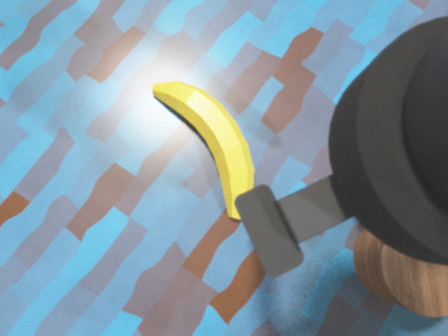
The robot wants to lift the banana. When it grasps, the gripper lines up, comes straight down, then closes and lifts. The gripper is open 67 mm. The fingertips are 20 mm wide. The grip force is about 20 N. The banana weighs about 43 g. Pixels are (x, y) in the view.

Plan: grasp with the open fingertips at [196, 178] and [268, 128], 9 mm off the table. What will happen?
It's held firmly, and lifts cleanly.
